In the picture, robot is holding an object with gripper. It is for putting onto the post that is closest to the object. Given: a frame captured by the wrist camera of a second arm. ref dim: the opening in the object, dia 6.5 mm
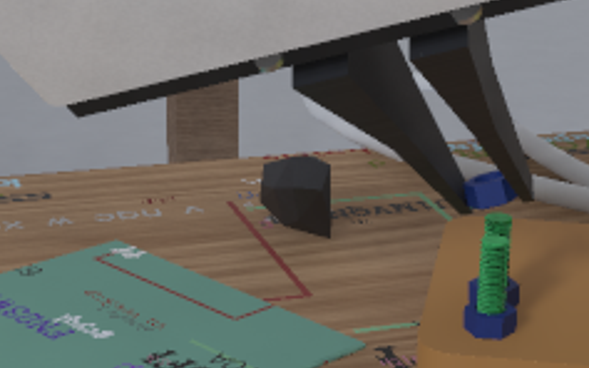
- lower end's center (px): [495, 201]
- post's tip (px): [495, 239]
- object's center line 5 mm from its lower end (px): [489, 177]
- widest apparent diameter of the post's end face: 28 px
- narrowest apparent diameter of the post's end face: 10 px
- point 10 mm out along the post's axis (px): [498, 193]
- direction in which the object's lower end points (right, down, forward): [0.27, 0.93, 0.25]
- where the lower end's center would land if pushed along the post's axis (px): [492, 245]
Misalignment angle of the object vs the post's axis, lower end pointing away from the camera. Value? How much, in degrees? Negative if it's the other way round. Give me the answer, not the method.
-4
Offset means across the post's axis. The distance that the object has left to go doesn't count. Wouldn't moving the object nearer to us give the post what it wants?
No
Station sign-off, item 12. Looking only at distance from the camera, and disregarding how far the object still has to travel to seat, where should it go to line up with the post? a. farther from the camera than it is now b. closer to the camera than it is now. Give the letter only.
a
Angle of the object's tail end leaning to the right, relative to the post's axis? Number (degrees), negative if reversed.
-18
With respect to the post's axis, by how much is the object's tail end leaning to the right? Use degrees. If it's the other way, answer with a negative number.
-18
